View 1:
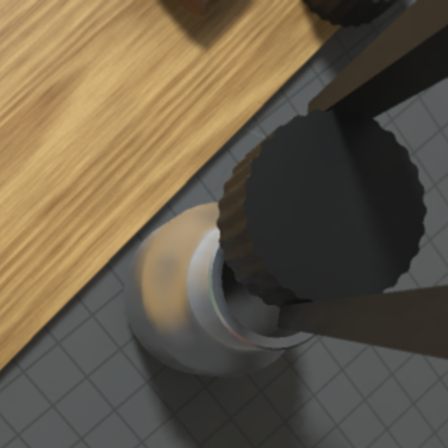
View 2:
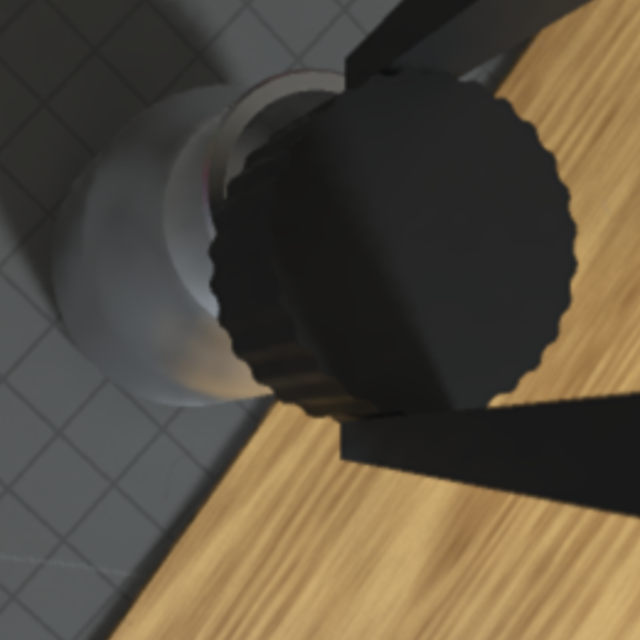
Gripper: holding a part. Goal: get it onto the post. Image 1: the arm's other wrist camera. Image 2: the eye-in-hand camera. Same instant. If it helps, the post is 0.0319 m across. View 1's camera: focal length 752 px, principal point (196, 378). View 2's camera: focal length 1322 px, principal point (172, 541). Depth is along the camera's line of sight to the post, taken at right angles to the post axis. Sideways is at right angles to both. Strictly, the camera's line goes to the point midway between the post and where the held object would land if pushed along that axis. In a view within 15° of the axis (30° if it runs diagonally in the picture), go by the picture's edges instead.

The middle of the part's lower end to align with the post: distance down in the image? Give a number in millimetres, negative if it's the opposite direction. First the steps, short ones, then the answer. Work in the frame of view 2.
Leading end at (353, 269), post at (322, 194)
Gap along the axis ≈ 9.7 mm
Pushed straight on, it lands at (322, 281)
Its miss has a component of 78.3 px down in the image
Scale that way ≈ 8.0 px/mm
Offset = 78.3 / 8.0 = 9.8 mm
=> -9.8

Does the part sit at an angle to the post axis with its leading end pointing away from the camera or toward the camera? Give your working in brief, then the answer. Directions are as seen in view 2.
Leading end at (353, 269)
10 mm back along its center line: (392, 257)
If it were straight, that would be at (389, 256)
The difference has a component of 2.6 px away from the camera
At about 8.16 px/mm, that's 2.6 / 8.16 = 0.3 mm
Its rear end leans asin(0.3 / 10) = 2° that way, so its leading end points toward the camera
=> toward
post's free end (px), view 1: (277, 279)
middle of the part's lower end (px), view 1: (301, 225)
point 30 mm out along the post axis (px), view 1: (338, 266)
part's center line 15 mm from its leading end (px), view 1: (330, 211)
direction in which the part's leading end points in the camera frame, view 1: [-0.24, -0.03, 0.97]
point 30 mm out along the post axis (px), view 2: (432, 136)
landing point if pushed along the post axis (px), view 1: (283, 231)

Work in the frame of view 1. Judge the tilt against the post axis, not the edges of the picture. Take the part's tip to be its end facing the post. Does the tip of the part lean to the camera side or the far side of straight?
It leans to the far side, by 2°.

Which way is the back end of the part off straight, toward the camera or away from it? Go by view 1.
Toward the camera, by 2°.
